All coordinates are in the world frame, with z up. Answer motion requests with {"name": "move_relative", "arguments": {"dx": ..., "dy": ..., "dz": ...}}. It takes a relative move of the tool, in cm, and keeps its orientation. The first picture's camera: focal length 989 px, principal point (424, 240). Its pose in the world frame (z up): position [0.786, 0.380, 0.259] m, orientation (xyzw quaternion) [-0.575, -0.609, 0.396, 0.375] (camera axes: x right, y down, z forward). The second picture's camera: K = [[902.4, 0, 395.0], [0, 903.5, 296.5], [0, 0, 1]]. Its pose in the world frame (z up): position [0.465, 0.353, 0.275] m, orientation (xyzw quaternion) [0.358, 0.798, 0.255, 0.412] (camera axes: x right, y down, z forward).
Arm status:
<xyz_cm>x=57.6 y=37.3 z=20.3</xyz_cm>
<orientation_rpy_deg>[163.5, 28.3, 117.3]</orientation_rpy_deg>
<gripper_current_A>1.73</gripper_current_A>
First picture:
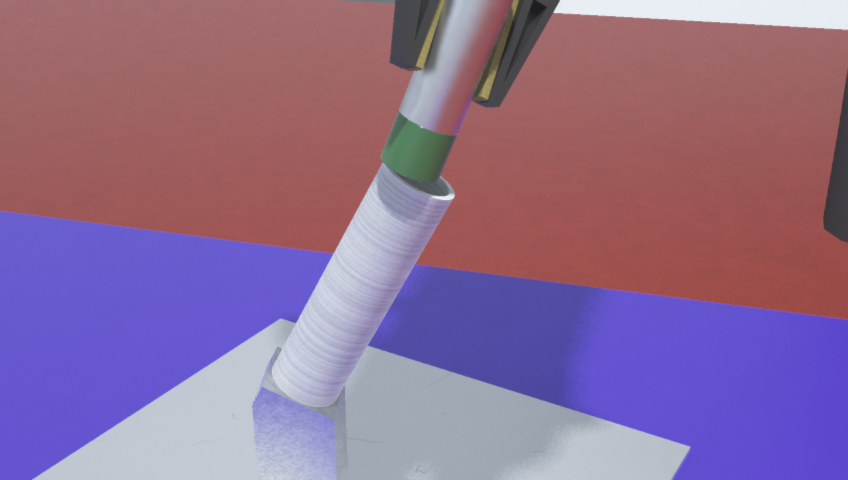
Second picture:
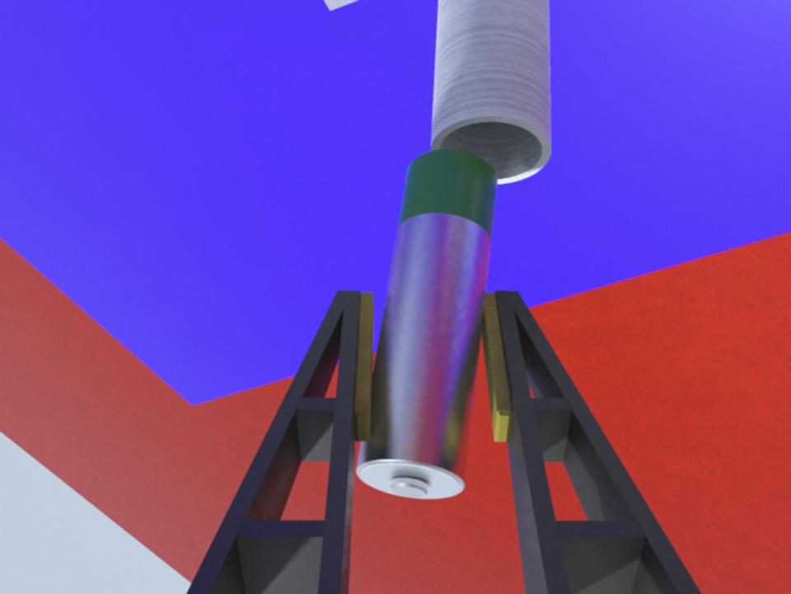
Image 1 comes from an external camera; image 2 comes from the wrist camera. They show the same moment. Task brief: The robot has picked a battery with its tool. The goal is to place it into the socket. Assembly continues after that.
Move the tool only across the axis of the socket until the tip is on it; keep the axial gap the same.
{"name": "move_relative", "arguments": {"dx": -0.6, "dy": 0.3, "dz": -0.2}}
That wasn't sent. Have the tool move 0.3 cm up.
{"name": "move_relative", "arguments": {"dx": 0.0, "dy": 0.0, "dz": 0.3}}
